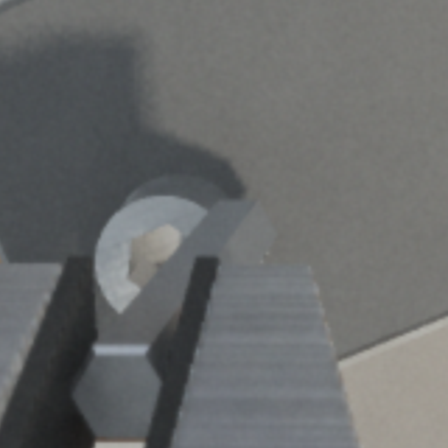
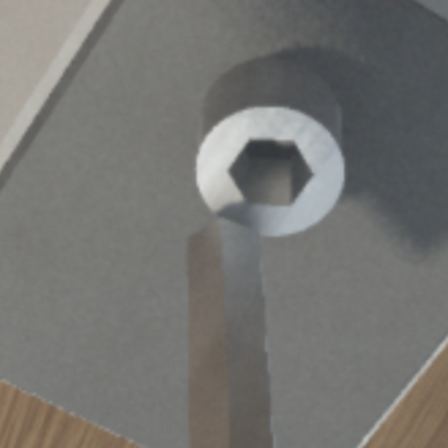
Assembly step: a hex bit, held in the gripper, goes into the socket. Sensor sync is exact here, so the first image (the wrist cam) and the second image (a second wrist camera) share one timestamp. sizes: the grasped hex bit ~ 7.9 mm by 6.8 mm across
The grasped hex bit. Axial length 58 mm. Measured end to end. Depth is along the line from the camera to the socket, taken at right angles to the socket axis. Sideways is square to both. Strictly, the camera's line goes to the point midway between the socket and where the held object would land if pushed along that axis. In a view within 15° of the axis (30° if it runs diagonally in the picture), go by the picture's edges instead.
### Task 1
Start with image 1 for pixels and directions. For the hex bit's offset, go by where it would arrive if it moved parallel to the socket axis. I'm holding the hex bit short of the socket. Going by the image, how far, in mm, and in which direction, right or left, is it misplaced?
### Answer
5 mm, right
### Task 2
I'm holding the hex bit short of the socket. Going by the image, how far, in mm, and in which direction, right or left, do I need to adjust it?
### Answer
5 mm, left
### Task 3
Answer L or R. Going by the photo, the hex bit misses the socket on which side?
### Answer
R
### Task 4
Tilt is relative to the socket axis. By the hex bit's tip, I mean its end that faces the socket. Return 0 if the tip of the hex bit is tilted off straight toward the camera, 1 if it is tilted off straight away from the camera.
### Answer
1
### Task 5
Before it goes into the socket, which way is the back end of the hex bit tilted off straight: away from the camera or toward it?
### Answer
The back end is tilted 2° toward the camera.
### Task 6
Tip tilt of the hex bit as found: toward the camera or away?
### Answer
As found, the tip is tilted 2° away from the camera.
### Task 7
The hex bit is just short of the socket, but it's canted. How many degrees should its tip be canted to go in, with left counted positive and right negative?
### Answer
+3°
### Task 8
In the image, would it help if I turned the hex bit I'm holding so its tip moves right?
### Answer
No
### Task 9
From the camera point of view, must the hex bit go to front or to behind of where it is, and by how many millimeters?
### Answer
To behind, 7 mm
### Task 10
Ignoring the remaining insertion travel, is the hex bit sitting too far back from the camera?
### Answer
No.
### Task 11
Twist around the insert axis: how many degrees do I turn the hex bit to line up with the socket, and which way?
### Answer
23°, counterclockwise
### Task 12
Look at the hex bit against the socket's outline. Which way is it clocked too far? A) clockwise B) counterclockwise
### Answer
A
